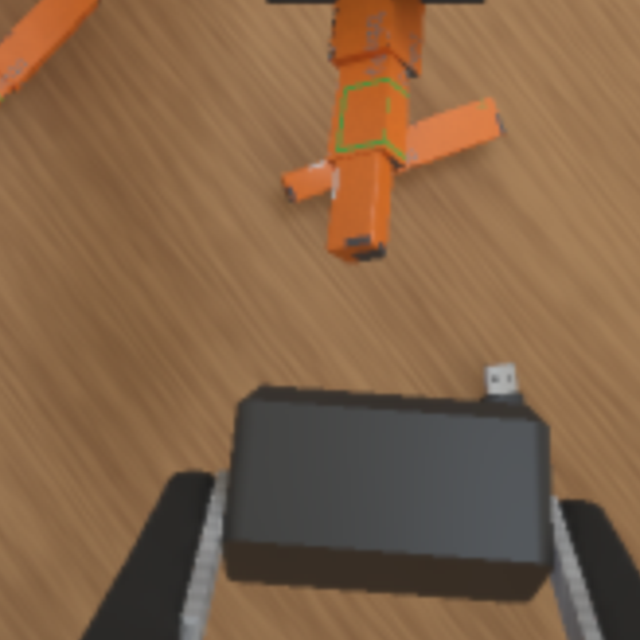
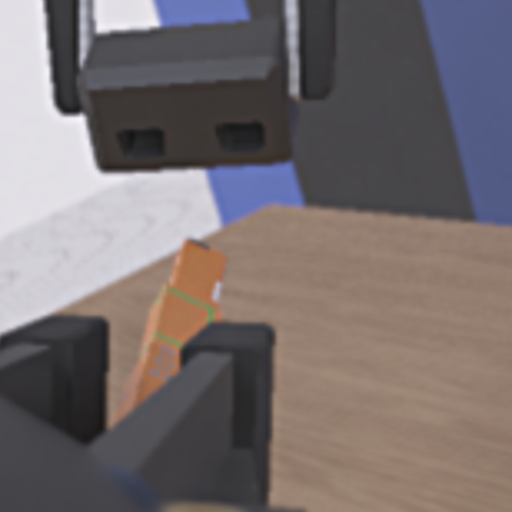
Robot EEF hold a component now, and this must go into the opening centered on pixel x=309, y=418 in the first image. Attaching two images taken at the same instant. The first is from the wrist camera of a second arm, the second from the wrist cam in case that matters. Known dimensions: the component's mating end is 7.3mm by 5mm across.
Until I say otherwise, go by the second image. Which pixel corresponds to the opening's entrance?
[240, 138]
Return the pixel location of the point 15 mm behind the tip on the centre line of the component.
[185, 319]
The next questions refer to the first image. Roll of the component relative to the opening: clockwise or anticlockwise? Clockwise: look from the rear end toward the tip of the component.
Clockwise
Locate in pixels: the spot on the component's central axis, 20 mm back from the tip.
[370, 116]
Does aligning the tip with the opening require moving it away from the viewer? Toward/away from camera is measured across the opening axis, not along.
No
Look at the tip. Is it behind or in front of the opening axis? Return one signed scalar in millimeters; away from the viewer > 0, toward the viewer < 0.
6.6
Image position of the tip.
[357, 253]
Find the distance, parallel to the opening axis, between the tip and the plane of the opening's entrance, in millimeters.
22.9 mm
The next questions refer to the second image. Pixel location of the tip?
[200, 256]
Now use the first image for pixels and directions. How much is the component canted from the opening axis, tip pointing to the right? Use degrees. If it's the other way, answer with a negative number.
-1.6
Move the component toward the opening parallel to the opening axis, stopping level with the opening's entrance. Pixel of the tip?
[346, 438]
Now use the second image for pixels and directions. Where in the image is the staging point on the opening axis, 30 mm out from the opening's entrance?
[219, 247]
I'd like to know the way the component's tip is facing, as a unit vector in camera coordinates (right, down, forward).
[0.06, -0.64, 0.77]
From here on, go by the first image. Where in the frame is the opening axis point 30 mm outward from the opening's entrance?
[327, 178]
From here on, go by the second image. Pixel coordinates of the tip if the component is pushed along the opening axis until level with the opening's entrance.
[218, 173]
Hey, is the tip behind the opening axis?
Yes
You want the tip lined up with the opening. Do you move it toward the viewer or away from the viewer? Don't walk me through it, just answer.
Toward
